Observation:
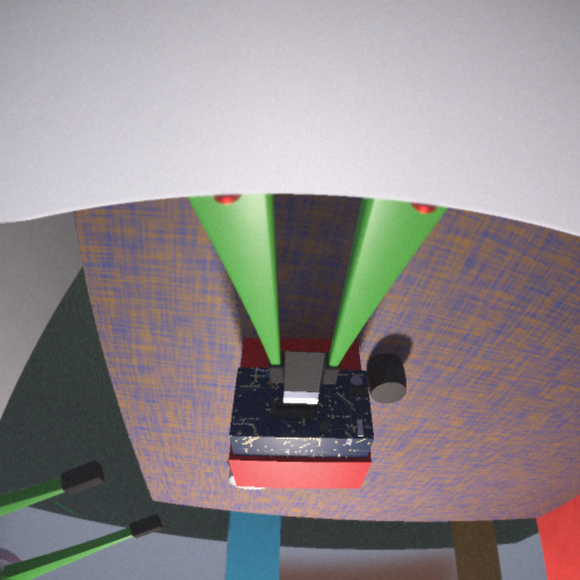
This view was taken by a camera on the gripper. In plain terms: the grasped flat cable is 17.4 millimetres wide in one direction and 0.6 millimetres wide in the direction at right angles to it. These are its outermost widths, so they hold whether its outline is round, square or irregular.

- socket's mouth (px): [293, 406]
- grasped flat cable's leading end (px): [300, 402]
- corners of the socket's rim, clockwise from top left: [276, 405], [310, 405], [310, 408], [276, 407]
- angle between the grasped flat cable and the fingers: 15 degrees
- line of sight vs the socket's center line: 34 degrees
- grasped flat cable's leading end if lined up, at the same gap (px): [293, 394]
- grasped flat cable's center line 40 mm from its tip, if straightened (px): [303, 350]
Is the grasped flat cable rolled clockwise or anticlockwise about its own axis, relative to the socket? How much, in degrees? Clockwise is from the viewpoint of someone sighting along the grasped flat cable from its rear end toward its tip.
0 degrees
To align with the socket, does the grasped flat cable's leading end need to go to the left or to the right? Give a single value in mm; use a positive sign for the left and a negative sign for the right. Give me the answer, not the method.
4
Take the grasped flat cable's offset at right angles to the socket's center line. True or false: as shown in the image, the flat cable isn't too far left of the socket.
True
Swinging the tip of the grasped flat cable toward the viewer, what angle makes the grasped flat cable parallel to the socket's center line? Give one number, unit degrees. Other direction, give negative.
2
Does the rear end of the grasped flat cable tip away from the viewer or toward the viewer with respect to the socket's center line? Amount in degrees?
toward, 2 degrees
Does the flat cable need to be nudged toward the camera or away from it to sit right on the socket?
Away from it
